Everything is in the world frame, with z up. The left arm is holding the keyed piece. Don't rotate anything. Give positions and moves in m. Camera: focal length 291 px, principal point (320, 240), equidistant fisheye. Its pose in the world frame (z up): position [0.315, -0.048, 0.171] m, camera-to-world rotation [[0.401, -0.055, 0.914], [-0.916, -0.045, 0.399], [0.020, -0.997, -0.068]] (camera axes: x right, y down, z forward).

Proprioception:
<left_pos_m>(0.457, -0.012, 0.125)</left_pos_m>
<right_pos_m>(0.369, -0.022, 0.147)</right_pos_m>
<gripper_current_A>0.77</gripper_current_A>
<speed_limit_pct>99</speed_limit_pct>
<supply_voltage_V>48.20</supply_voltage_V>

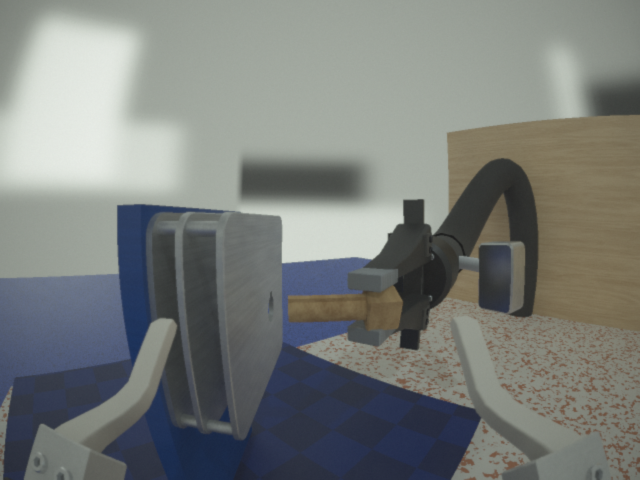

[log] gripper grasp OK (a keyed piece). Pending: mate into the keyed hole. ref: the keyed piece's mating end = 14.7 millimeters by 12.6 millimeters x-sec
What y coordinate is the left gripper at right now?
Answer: -0.012 m
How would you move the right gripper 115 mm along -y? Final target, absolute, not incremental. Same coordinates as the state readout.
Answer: (0.369, -0.137, 0.147)
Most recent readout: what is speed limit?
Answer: 99%
